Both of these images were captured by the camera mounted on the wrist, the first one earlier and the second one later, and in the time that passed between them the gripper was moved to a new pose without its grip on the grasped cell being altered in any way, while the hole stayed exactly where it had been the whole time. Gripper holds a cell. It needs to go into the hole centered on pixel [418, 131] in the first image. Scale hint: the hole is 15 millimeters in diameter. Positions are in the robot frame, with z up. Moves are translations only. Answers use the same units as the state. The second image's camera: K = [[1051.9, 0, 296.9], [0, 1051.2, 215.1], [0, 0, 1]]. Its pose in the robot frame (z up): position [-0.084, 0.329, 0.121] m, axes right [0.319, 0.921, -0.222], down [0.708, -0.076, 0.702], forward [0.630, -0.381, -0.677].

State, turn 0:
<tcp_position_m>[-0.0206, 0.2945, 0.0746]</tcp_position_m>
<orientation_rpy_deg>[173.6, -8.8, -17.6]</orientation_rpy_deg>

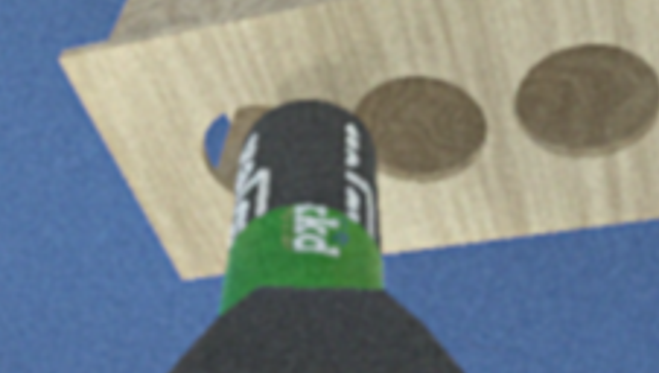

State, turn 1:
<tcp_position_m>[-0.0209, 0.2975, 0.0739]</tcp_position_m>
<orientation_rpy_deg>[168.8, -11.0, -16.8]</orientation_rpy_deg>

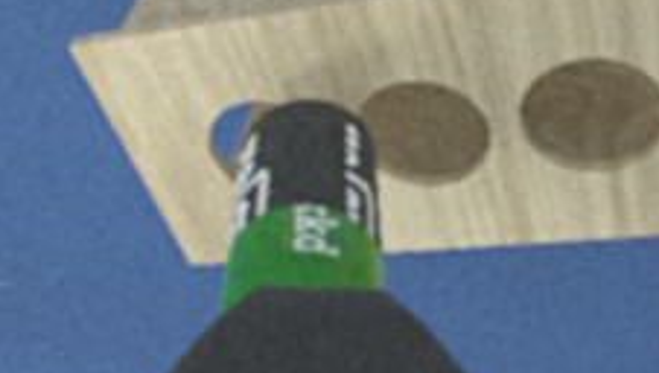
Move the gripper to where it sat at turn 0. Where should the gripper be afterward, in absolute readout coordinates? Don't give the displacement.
[-0.0206, 0.2945, 0.0746]
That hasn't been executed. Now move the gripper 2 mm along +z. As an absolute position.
[-0.0209, 0.2975, 0.0759]
